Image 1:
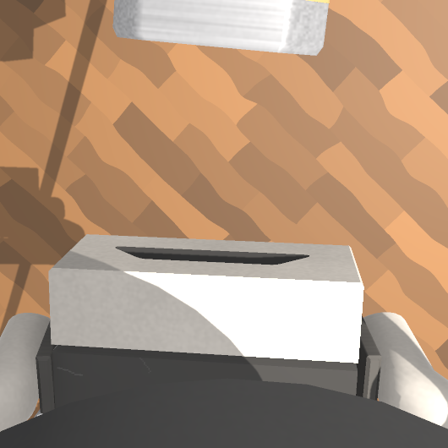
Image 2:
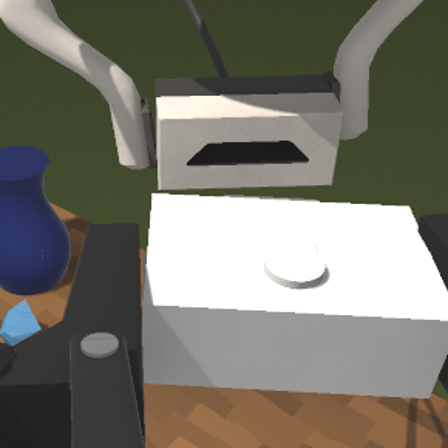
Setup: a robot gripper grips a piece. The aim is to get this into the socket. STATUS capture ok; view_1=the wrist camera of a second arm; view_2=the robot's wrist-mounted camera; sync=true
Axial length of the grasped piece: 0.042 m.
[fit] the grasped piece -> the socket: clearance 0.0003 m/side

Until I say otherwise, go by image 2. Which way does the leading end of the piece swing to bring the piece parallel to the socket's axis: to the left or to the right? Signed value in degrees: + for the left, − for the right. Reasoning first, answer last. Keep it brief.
Leading end at (269, 208)
30 mm back along its center line: (284, 302)
If it were straight, that would be at (297, 303)
The difference has a component of 12.3 px to the left
At about 5.92 px/mm, that's 12.3 / 5.92 = 2.1 mm
Its back end leans asin(2.1 / 30) = 4° that way, so its leading end points to the right
Answer: 4
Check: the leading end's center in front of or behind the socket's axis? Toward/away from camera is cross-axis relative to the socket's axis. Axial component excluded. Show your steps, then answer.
Image 2: leading end at (269, 208), socket at (248, 153)
Image 1: leading end at (212, 46), socket at (209, 255)
Let g be the gap along the axis, d the offset away from image 2's camera, and s the offset to the right in image 2
s ≈ 1.0 mm
In image 2 it looks 11.9 mm out along the axis: 0.5 g + 0.87 d - 0.01 s = 11.9
In image 1 it looks 28.5 mm out along the axis: 0.96 g + 0.27 d - 0.06 s = 28.5
Solving: g = 30.9 mm, d = -4.1 mm
Answer: In front
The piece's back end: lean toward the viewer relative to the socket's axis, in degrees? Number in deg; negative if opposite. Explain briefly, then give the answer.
Leading end at (269, 208)
30 mm back along its center line: (284, 302)
If it were straight, that would be at (297, 303)
The difference has a component of 3.7 px toward the viewer
At about 4.31 px/mm, that's 3.7 / 4.31 = 0.9 mm
Its back end leans asin(0.9 / 30) = 2° that way, so its leading end points away from the viewer
Answer: 2
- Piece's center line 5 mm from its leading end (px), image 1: (216, 8)
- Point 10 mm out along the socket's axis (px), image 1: (210, 191)
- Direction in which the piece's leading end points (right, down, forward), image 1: [-0.09, 0.96, 0.26]
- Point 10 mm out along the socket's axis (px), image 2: (254, 174)
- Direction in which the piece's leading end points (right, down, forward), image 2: [0.04, -0.62, 0.78]
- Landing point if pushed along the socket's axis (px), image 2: (248, 137)
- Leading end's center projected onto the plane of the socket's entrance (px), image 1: (208, 263)
